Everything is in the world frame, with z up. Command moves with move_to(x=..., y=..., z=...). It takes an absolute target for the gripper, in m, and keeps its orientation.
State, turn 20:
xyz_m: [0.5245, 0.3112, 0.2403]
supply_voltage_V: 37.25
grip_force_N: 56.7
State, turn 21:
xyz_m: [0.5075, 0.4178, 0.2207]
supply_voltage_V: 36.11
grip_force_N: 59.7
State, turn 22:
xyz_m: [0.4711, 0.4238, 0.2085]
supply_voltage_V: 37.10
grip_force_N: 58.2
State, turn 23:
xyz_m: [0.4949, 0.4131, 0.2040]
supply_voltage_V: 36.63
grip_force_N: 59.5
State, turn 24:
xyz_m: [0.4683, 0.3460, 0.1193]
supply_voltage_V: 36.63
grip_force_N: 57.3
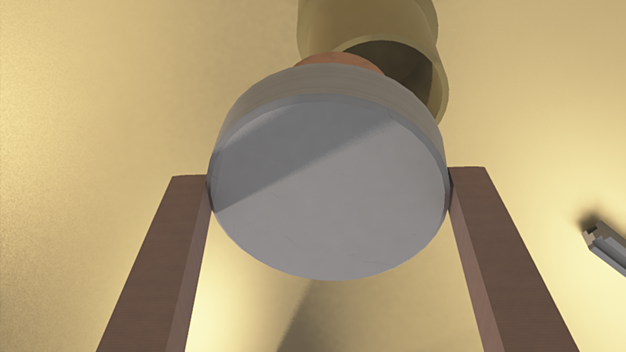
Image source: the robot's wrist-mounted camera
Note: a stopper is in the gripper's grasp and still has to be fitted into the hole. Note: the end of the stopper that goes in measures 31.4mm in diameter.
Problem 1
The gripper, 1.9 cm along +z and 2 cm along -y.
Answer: move_to(x=0.4683, y=0.3260, z=0.1383)
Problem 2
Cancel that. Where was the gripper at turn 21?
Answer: [0.5075, 0.4178, 0.2207]
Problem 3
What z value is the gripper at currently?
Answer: 0.1193 m
